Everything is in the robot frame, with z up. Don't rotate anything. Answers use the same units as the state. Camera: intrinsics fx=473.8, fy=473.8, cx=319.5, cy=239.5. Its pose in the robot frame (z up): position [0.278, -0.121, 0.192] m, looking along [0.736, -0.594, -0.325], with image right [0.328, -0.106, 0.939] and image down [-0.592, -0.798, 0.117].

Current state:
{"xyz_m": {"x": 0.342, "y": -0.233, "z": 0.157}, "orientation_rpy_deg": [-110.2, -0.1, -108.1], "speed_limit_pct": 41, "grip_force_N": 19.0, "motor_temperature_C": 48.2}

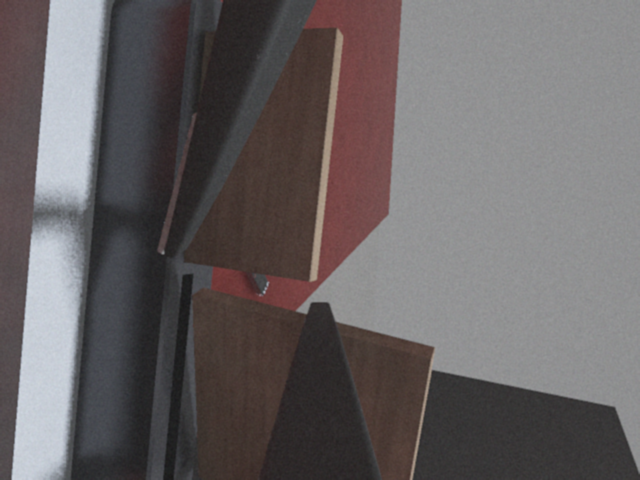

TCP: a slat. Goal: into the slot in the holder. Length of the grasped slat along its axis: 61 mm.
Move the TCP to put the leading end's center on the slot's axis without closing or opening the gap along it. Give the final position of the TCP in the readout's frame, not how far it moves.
{"x": 0.340, "y": -0.230, "z": 0.157}
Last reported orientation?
[-110.2, -0.1, -108.1]
